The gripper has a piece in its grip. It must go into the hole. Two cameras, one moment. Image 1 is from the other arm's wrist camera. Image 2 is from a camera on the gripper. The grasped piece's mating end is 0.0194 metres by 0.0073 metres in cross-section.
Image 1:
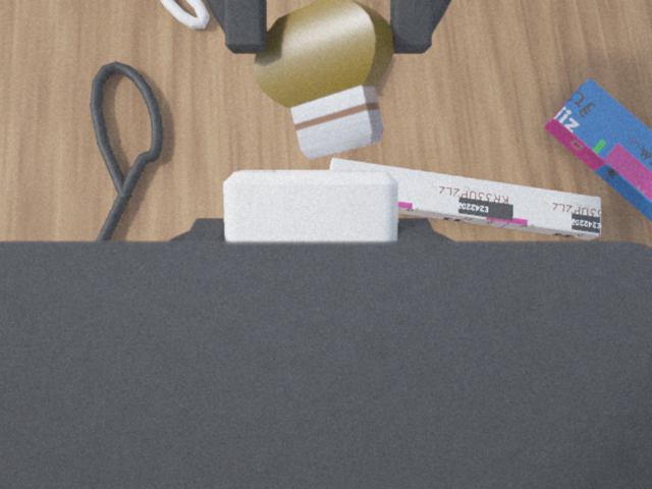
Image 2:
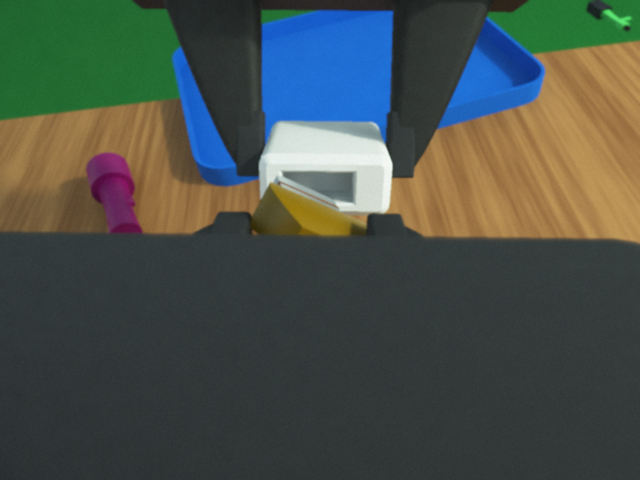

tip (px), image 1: [344, 150]
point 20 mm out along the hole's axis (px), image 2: [316, 215]
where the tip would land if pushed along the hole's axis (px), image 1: [344, 171]
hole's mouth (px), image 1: [320, 171]
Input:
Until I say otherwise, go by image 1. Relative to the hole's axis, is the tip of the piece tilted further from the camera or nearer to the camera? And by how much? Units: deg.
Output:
nearer, 1 degree
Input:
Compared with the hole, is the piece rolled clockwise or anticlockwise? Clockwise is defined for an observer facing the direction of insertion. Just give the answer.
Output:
clockwise
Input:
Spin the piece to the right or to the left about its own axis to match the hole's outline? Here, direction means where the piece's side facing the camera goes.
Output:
right
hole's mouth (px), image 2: [317, 188]
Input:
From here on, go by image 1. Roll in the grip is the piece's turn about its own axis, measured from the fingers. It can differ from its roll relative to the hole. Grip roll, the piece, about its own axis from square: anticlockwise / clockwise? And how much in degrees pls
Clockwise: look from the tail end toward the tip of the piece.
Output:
clockwise, 29 degrees
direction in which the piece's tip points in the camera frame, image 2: [-0.22, -0.46, 0.86]
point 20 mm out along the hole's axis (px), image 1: [320, 85]
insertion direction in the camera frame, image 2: [0.01, -0.45, 0.89]
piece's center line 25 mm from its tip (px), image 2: [317, 232]
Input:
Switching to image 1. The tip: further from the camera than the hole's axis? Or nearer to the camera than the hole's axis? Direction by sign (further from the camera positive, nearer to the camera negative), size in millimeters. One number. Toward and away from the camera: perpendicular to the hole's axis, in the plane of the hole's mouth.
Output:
0.3
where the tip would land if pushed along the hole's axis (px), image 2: [299, 189]
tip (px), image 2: [298, 195]
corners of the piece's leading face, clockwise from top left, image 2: [278, 174], [327, 196], [317, 213], [269, 193]
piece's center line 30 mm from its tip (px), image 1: [314, 23]
